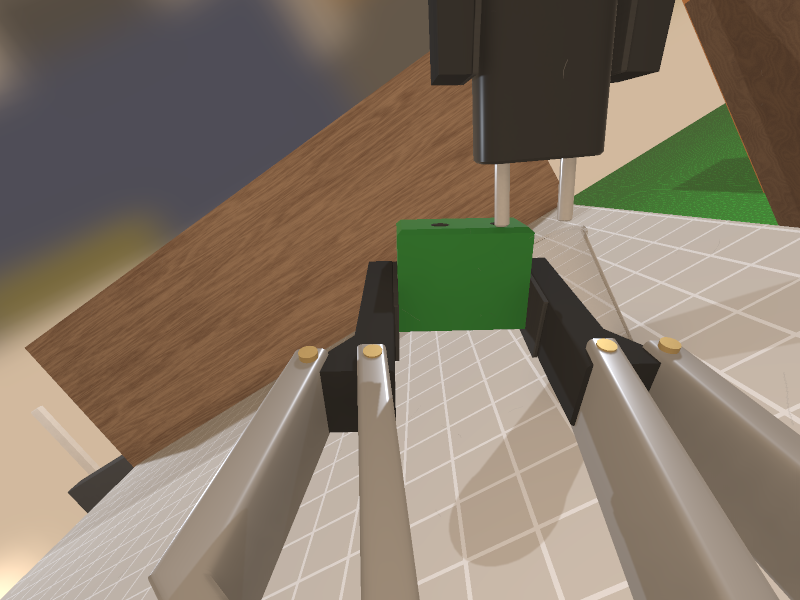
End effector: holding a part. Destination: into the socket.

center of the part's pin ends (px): (533, 223)
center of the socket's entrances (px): (469, 224)
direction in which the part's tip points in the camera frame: [0.08, 0.93, 0.36]
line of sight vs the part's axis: 79°
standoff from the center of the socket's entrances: 1 mm
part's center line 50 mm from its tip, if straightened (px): (552, 30)
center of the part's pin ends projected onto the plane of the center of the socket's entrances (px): (532, 227)

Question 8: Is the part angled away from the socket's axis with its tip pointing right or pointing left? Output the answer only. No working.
right

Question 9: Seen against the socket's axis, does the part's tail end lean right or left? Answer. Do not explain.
left

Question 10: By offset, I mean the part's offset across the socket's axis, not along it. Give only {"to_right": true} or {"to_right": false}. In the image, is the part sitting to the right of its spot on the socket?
{"to_right": true}

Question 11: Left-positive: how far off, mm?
-19 mm

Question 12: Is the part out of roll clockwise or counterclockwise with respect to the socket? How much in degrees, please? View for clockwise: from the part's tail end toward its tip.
0°

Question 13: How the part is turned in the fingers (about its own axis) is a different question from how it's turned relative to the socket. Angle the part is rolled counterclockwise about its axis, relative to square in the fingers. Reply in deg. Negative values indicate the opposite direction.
0
